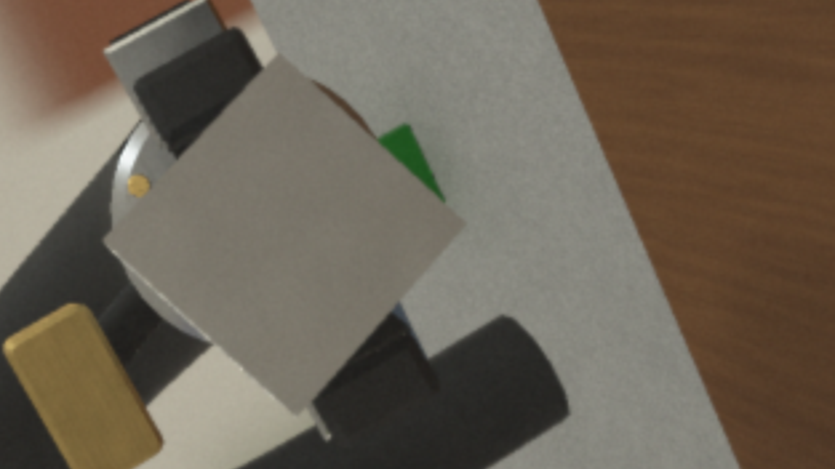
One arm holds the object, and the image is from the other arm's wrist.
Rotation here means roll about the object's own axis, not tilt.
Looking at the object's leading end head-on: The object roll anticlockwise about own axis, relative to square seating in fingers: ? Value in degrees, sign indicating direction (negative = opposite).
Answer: 17
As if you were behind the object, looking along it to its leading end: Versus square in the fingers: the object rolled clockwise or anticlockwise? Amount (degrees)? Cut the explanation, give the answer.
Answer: 17° clockwise
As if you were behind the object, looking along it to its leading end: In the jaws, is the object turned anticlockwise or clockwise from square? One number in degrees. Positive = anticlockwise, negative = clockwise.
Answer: -17
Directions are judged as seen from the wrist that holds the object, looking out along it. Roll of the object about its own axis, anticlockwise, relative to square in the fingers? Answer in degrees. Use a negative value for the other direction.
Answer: -17
